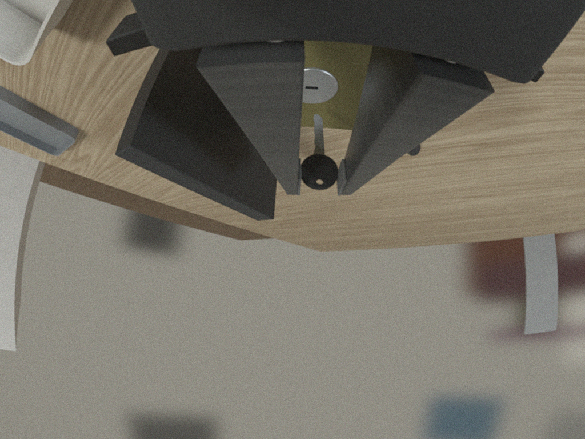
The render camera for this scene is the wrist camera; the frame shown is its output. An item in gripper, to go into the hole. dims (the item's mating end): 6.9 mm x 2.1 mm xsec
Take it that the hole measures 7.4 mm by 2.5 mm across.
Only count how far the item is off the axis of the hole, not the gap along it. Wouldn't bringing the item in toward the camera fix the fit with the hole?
Yes
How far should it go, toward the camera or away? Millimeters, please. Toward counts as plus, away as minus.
+13.1 mm
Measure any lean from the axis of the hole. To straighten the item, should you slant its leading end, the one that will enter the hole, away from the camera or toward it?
toward
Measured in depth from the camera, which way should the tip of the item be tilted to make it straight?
Toward the camera
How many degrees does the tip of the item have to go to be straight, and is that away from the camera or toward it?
3°, toward the camera
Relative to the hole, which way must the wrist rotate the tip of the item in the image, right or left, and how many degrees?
Right, 3 degrees
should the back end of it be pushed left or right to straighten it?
left
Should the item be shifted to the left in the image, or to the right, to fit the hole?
It should be shifted to the left.
